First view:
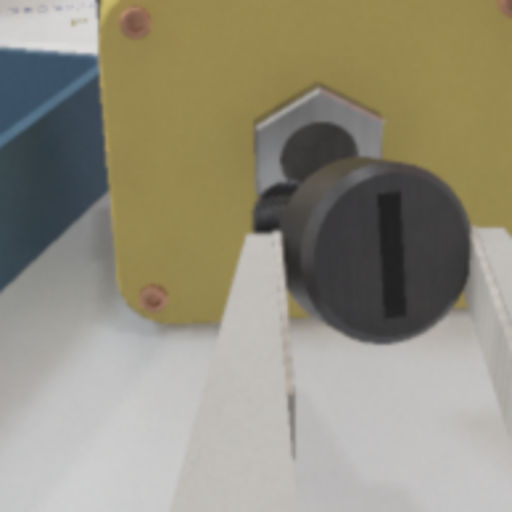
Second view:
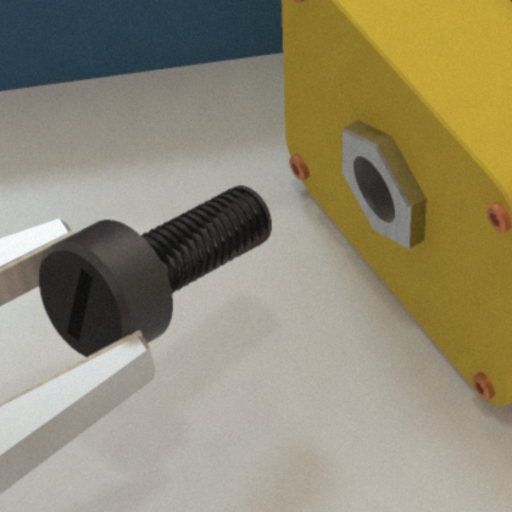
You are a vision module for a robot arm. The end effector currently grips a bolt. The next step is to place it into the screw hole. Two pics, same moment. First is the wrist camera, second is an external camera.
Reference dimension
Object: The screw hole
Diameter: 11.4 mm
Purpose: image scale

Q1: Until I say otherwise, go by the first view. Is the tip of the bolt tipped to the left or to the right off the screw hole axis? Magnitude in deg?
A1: left, 16.1°

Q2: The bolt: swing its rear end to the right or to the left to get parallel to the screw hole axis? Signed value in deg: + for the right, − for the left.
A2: -16.1

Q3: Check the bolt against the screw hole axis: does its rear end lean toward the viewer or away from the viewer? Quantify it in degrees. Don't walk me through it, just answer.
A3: toward, 14.3°

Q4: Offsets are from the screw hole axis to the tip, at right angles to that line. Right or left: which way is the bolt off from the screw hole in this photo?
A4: It's off to the left.

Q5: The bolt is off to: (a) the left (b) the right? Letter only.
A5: a
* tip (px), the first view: [286, 217]
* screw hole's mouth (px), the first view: [319, 159]
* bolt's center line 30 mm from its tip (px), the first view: [371, 248]
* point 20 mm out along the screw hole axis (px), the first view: [339, 218]
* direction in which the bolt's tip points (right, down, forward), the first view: [-0.22, -0.17, 0.96]
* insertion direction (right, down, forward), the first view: [-0.03, -0.48, 0.88]
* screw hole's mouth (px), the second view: [374, 189]
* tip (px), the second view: [249, 214]
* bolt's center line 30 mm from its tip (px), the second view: [108, 289]
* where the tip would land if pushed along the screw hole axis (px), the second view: [349, 161]
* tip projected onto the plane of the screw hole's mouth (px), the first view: [272, 163]

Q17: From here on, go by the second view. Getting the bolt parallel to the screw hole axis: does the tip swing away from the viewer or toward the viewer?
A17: toward

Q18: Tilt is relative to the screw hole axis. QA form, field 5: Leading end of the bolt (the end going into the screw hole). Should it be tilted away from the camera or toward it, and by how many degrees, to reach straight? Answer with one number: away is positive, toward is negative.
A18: -21.4°
